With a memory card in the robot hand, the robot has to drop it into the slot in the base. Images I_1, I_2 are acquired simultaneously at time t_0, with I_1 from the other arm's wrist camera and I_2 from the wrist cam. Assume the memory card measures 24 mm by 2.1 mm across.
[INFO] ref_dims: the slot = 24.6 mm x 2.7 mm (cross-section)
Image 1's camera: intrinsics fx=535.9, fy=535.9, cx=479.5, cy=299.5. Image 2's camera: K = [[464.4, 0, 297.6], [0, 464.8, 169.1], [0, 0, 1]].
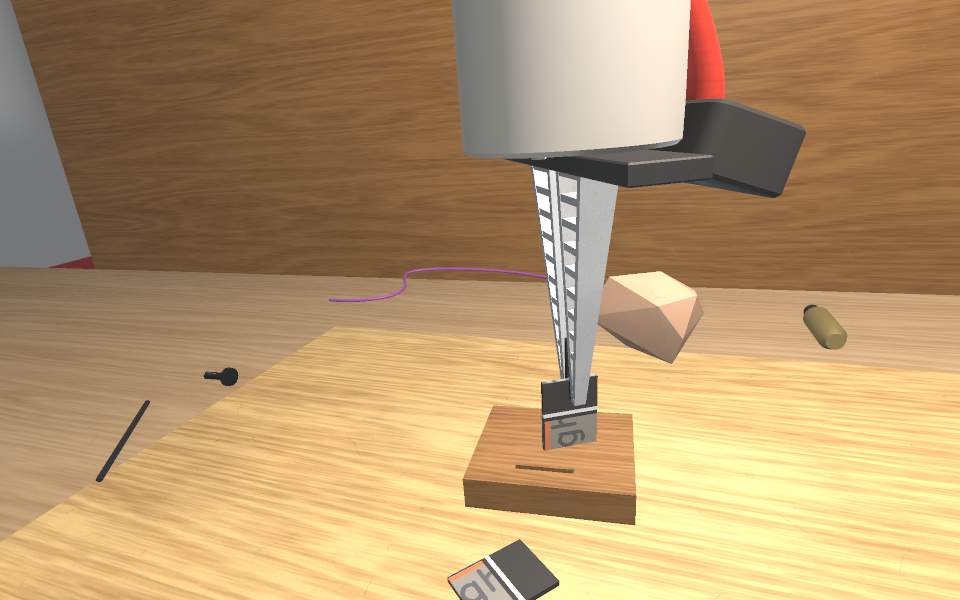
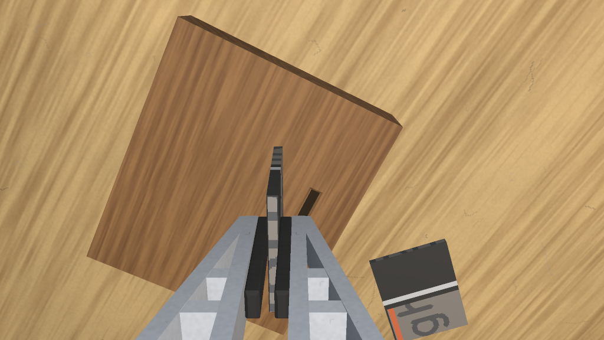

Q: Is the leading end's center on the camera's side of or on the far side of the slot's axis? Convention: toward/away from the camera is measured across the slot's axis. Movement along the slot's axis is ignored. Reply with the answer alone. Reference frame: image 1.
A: Far side
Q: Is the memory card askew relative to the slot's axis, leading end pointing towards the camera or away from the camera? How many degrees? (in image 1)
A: Away, 0.2°
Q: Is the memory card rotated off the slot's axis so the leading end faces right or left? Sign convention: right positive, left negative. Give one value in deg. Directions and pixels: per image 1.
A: -0.8
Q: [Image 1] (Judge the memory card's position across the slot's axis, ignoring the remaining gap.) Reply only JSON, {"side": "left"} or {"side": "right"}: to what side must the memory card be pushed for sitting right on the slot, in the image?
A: {"side": "left"}
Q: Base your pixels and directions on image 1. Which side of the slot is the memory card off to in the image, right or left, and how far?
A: Right, 11.3 mm
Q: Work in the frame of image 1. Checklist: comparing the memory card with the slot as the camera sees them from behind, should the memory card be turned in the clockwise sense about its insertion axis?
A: Yes
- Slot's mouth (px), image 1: (543, 468)
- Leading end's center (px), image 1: (569, 444)
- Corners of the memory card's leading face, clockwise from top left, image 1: (542, 448), (594, 438), (596, 441), (543, 451)
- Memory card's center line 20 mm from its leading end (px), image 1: (569, 404)
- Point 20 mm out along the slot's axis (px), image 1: (542, 427)
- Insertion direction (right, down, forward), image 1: [0.07, 0.94, 0.32]
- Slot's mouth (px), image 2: (295, 229)
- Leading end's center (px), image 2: (278, 192)
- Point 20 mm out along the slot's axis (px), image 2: (294, 269)
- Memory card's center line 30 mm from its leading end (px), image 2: (273, 251)
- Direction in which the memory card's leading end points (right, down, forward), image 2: [-0.01, -0.32, 0.95]
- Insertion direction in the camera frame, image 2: [0.00, -0.33, 0.94]
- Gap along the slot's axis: 6.2 mm
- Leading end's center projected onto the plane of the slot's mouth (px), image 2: (279, 183)
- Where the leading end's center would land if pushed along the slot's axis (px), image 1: (569, 456)
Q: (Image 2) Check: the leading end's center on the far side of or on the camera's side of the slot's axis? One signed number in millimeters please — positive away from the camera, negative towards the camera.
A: -13.0
